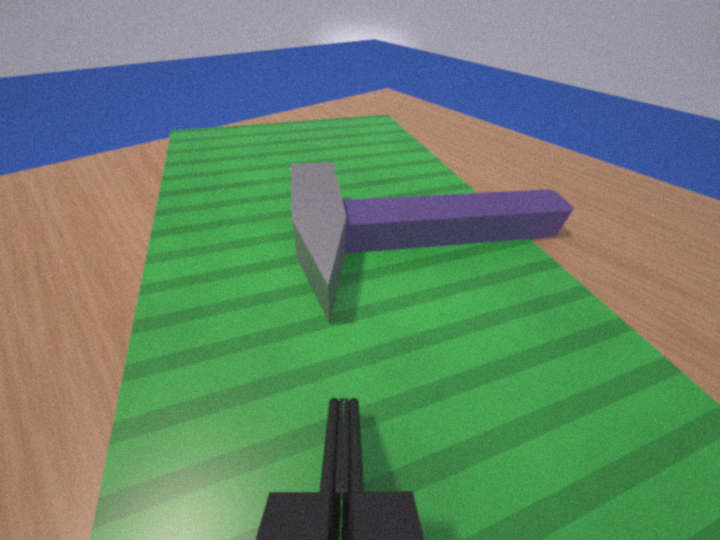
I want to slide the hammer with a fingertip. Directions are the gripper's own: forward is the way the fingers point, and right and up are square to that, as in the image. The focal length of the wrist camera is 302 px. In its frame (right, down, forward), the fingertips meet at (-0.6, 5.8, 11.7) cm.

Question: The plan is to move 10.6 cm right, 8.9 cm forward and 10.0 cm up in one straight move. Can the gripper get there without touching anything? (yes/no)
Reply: yes

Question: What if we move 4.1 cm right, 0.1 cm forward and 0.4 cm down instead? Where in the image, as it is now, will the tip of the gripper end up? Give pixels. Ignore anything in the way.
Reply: (447, 429)
